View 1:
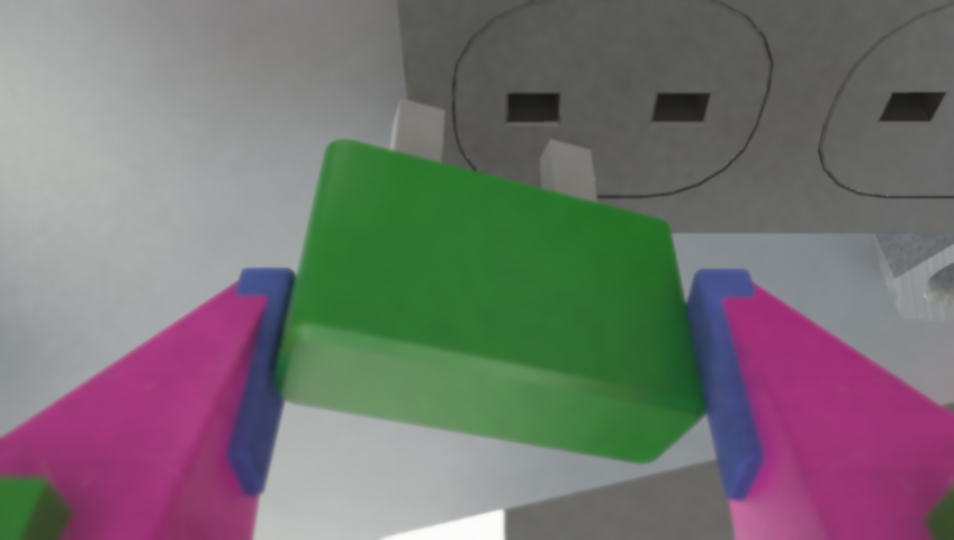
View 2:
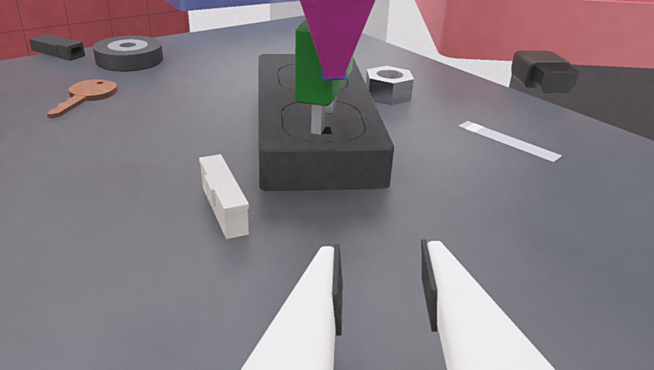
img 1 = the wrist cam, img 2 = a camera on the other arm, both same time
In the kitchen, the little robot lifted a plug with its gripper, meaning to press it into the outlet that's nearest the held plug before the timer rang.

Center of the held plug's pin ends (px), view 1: [493, 133]
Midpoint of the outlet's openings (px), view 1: [607, 109]
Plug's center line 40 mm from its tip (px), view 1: [493, 372]
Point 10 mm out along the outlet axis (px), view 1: [614, 154]
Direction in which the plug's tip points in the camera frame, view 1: [0.02, -0.76, 0.65]
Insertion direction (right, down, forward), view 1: [0.02, -0.76, 0.65]
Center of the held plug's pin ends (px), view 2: [324, 121]
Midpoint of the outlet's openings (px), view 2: [322, 119]
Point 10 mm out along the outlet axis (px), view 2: [323, 99]
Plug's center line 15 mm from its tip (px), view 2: [325, 87]
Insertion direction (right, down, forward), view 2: [-0.04, 0.86, 0.51]
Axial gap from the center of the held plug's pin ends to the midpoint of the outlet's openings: 6.8 mm
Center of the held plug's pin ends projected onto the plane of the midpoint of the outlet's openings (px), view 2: [323, 135]
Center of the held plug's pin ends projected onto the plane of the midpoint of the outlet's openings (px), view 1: [493, 103]
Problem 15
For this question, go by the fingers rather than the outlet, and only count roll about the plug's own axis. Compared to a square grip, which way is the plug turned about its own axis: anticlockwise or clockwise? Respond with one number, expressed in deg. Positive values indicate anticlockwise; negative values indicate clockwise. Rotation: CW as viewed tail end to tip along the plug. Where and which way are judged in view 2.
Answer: -19.2
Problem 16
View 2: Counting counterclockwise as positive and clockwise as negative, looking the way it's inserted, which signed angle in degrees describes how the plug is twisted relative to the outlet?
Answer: -19.2°
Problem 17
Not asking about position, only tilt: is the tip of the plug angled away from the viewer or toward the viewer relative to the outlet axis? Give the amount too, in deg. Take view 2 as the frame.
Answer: 0.0°
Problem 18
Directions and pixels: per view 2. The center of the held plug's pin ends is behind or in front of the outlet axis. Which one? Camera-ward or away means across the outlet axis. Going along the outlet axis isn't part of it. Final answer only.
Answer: In front
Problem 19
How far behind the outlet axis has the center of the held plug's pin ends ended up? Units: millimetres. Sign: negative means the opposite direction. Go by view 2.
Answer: -17.0
